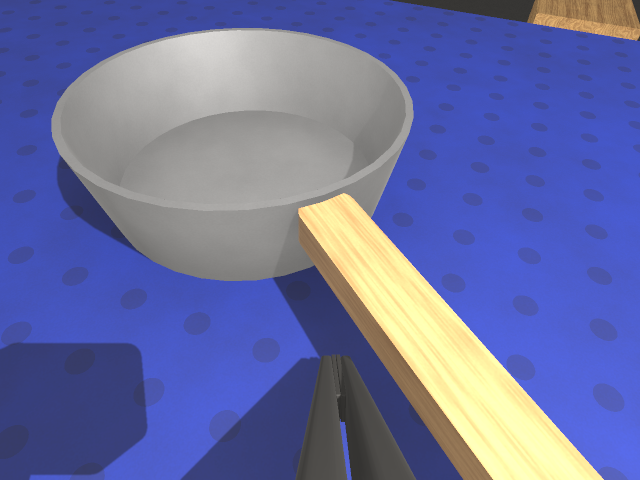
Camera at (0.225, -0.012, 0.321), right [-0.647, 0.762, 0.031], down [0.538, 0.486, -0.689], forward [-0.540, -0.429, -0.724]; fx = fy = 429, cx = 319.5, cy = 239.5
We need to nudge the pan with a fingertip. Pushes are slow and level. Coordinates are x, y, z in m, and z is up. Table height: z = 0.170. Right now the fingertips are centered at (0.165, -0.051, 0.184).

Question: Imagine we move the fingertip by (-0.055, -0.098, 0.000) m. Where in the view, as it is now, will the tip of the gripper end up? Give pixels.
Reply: (253, 174)

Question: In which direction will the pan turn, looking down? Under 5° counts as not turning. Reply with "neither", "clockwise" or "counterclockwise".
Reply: neither

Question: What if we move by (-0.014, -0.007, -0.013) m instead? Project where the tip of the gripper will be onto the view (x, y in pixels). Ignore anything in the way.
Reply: (343, 344)

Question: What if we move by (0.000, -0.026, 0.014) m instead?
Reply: (280, 301)
